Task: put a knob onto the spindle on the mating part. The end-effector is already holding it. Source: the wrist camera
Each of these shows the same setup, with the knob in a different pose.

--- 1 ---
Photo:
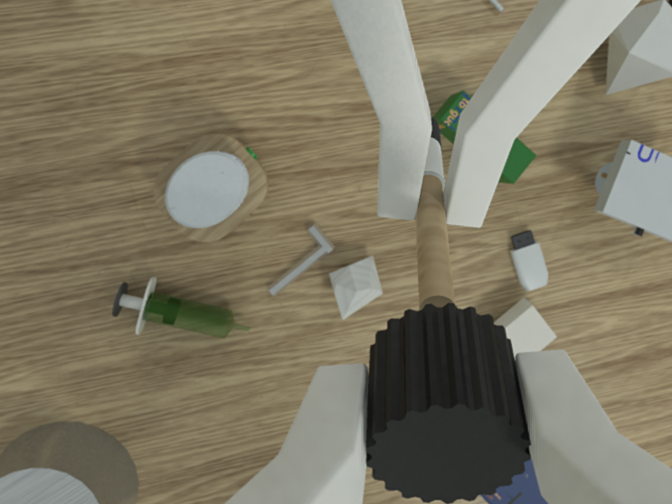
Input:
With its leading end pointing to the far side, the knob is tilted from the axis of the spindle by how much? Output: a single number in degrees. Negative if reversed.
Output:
0
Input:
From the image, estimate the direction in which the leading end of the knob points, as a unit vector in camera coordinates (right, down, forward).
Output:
[-0.02, -0.58, 0.81]

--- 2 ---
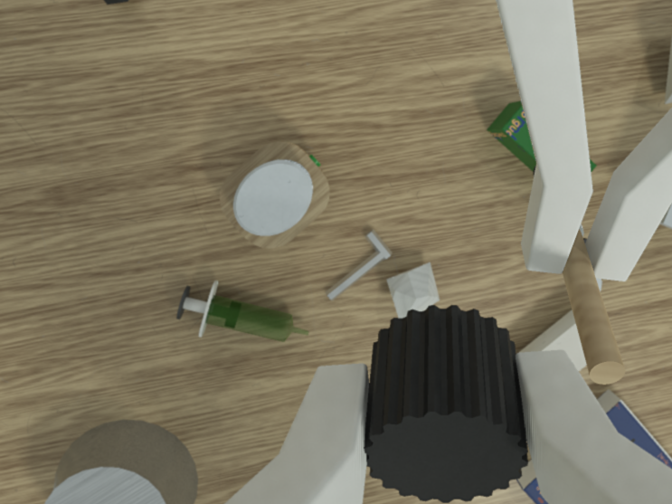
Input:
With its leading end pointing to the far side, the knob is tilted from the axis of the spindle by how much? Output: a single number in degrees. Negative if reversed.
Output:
-1
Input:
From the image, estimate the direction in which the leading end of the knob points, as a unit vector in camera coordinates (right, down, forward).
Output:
[0.03, -0.62, 0.78]

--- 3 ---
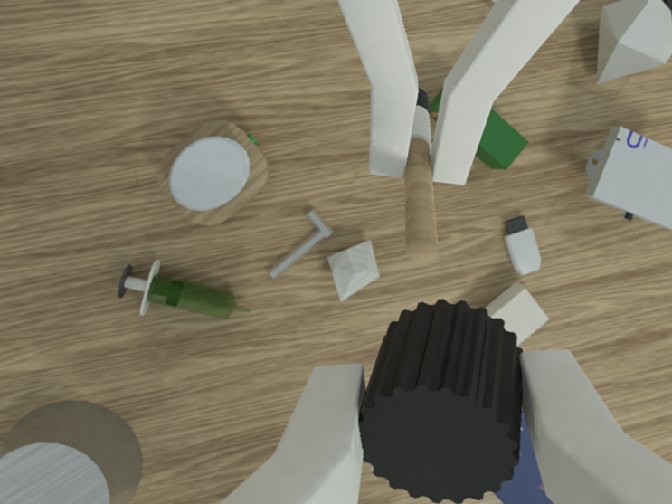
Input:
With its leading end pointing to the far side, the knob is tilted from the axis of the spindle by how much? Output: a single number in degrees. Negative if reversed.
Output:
7
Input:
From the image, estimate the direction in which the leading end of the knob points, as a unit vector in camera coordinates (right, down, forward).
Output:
[0.18, -0.49, 0.86]

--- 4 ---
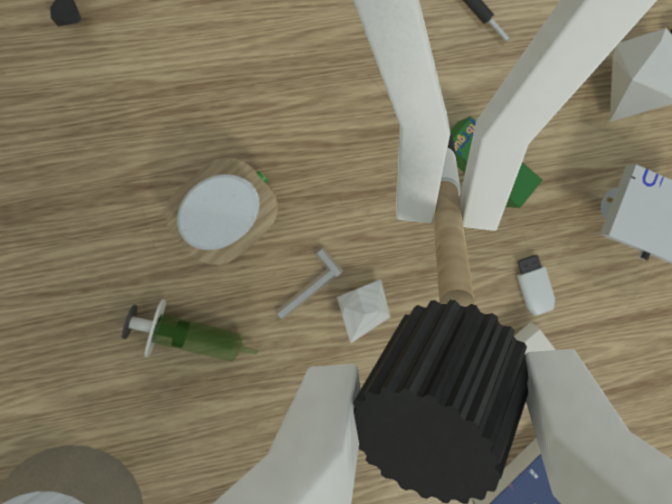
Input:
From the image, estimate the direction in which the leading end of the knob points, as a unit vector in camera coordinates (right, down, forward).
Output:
[0.37, -0.52, 0.77]

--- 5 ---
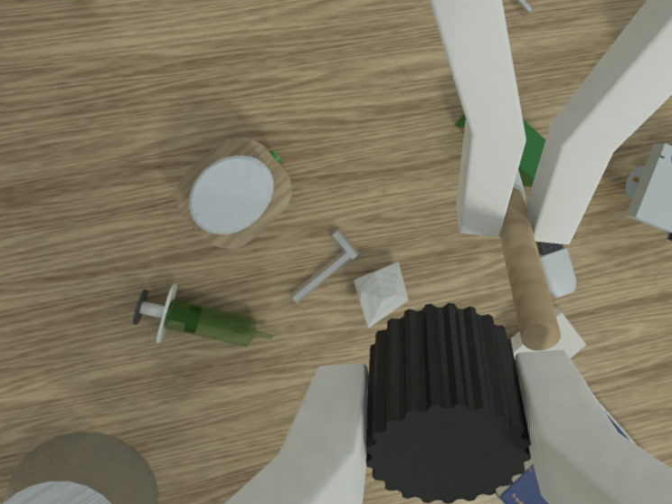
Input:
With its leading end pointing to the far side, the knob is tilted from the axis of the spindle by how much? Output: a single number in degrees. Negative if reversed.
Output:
0
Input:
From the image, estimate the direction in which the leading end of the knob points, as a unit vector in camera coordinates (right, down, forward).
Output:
[-0.02, -0.58, 0.81]

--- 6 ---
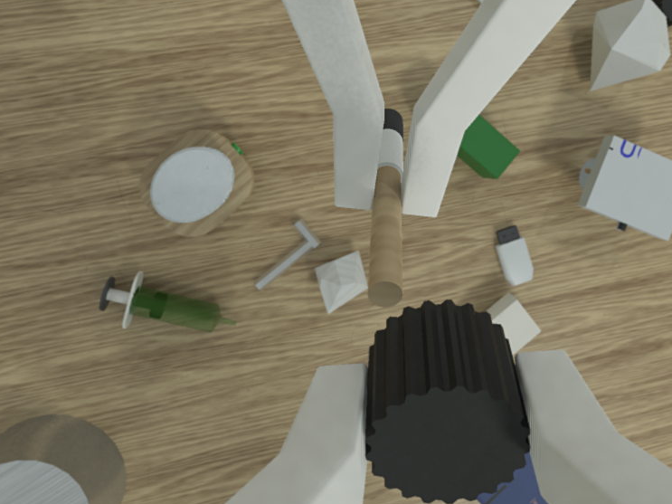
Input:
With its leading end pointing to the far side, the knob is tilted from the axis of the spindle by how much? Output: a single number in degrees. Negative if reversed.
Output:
7
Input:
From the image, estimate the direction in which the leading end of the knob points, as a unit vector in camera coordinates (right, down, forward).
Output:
[-0.03, -0.48, 0.88]

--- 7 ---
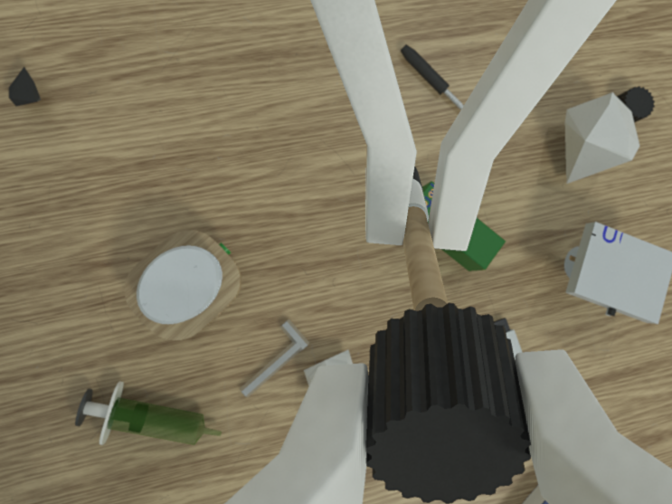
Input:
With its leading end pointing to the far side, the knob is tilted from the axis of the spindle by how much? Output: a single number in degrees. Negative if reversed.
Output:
-10
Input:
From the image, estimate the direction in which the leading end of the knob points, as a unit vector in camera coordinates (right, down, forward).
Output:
[-0.02, -0.58, 0.81]

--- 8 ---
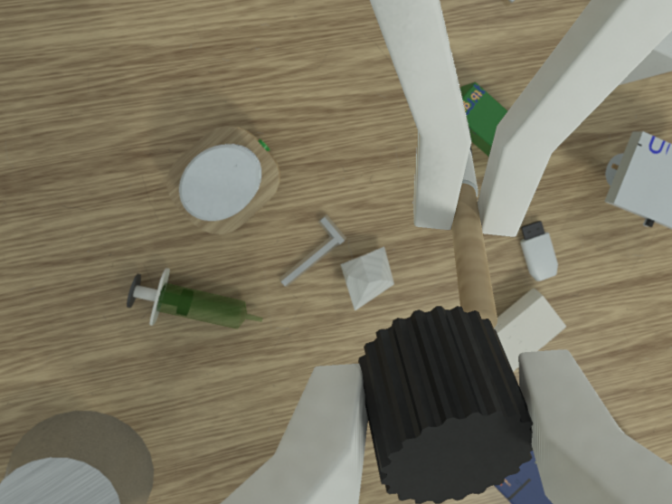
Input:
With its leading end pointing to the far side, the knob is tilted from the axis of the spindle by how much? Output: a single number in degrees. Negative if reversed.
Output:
-4
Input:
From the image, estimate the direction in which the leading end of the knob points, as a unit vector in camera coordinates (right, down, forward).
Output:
[-0.22, -0.63, 0.74]
